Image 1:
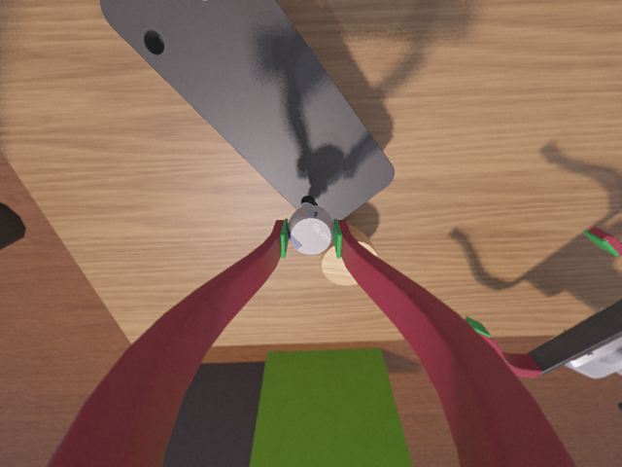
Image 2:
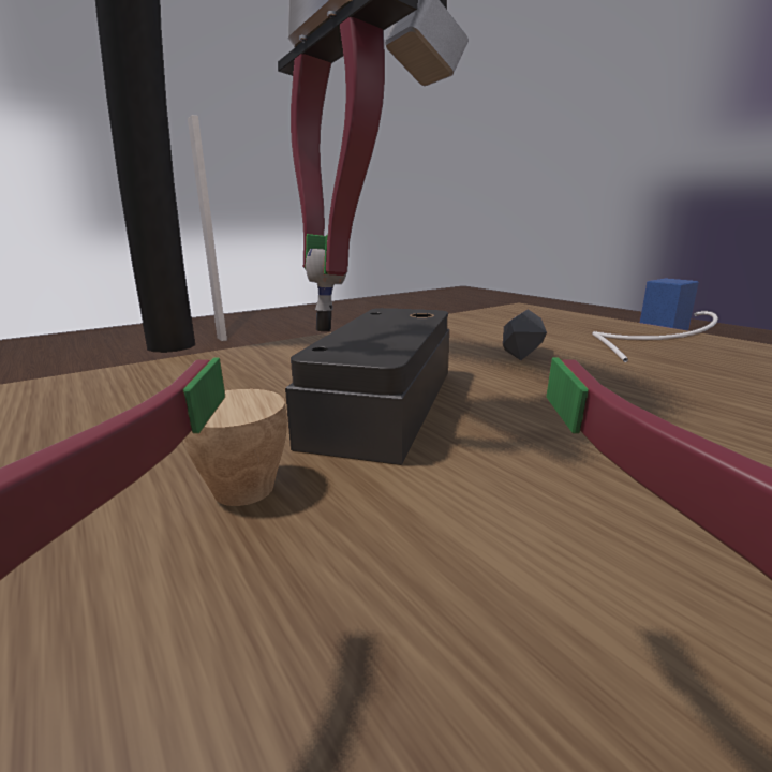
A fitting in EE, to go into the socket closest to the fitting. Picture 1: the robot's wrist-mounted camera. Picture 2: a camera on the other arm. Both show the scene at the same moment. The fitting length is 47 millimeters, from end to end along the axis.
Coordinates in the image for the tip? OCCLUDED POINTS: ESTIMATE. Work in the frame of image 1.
[311, 206]
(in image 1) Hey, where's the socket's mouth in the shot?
[307, 202]
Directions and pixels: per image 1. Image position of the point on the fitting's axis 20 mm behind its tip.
[311, 217]
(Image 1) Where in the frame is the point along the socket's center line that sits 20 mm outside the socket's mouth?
[307, 215]
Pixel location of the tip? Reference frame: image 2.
[323, 330]
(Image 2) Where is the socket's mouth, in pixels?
[320, 349]
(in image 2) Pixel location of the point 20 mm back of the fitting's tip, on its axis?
[325, 296]
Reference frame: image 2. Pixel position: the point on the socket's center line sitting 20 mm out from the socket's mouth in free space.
[318, 316]
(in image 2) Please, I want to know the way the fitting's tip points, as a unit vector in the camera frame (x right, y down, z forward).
[-0.09, 0.96, 0.27]
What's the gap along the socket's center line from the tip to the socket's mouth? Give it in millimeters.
11.5 mm
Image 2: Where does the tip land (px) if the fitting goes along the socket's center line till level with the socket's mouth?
[324, 349]
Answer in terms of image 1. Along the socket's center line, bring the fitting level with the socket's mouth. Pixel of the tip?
[310, 199]
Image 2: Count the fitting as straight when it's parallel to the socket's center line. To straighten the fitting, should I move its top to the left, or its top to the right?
Top to the left
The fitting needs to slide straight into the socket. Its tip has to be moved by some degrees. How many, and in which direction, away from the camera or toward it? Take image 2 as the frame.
3 degrees, away from the camera.
